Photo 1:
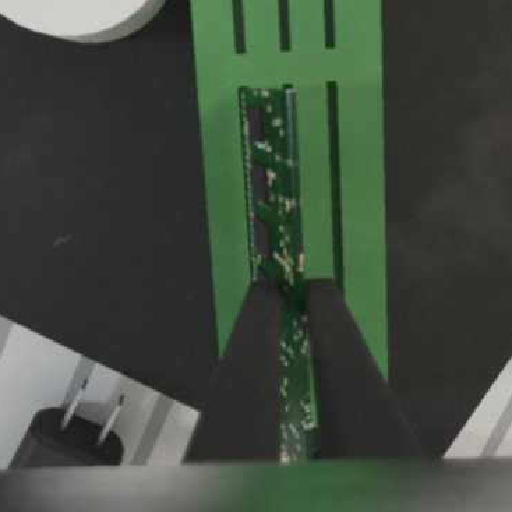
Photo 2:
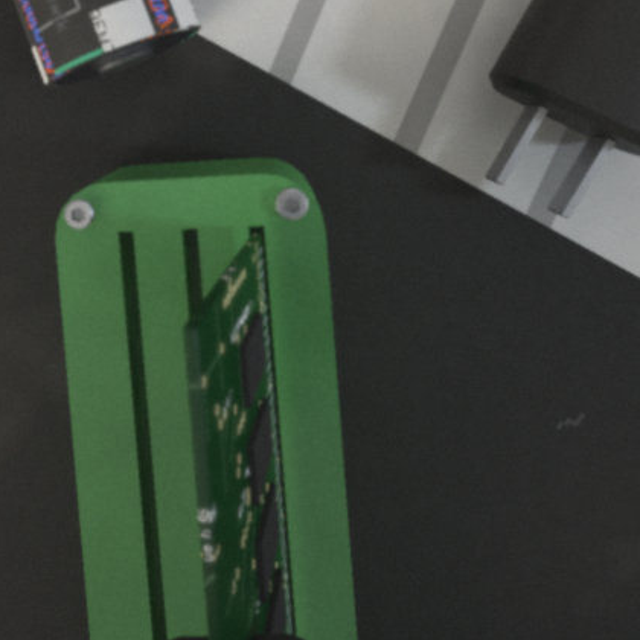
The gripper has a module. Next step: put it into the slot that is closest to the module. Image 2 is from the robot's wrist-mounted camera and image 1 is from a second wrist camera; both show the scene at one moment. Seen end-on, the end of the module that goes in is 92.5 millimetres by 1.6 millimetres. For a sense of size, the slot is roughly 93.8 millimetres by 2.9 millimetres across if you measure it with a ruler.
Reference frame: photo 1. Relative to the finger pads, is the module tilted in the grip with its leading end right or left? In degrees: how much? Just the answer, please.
16° left
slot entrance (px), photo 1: [254, 254]
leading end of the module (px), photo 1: [254, 255]
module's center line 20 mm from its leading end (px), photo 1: [273, 279]
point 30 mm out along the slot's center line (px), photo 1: [264, 293]
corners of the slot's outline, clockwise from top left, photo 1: [237, 91], [248, 90], [268, 400], [258, 401]
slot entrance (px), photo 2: [276, 482]
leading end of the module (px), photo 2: [276, 491]
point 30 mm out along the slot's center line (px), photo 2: [280, 623]
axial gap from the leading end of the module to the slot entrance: 2.3 mm
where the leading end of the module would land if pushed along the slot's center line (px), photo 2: [276, 483]
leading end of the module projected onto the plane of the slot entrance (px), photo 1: [253, 253]
